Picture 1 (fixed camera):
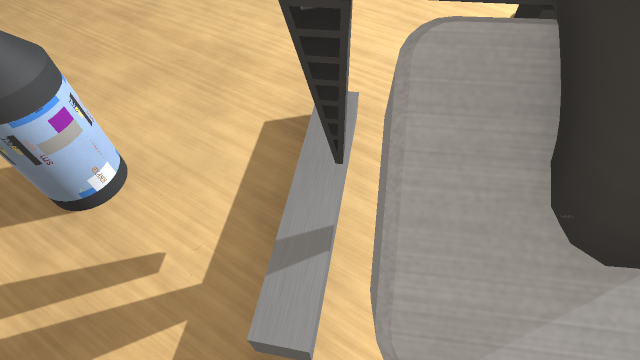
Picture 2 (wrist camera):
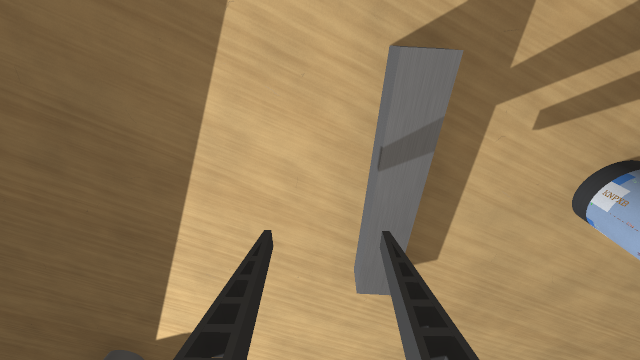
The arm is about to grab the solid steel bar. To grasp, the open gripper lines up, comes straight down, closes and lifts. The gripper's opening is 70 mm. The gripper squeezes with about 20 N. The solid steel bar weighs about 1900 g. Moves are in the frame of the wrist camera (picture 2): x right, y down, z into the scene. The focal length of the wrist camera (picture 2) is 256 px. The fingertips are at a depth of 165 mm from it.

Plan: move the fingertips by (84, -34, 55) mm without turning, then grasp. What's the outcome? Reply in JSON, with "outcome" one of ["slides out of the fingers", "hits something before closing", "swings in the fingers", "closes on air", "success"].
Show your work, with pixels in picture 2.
Open fingertips: (381, 184) and (463, 184)
Their height above the table: 6 mm
Way in: a finger hits the solid steel bar at (382, 192).
Answer: {"outcome": "hits something before closing"}
